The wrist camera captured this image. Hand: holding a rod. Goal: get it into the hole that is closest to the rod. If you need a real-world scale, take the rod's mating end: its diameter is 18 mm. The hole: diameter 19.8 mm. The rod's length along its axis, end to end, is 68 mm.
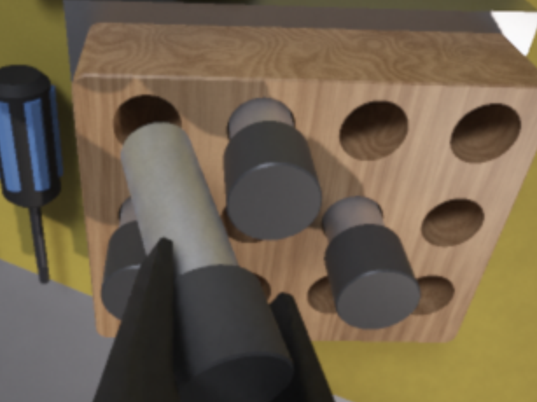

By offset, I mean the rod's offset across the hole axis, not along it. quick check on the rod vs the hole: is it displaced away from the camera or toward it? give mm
toward the camera, 6.5 mm

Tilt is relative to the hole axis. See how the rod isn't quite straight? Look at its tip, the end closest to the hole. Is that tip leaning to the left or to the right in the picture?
Left

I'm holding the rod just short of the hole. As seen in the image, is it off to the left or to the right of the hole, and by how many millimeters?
To the right, 2.9 mm

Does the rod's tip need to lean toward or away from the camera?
It needs to lean away from the camera.

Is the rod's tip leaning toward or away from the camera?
It's leaning toward the camera.
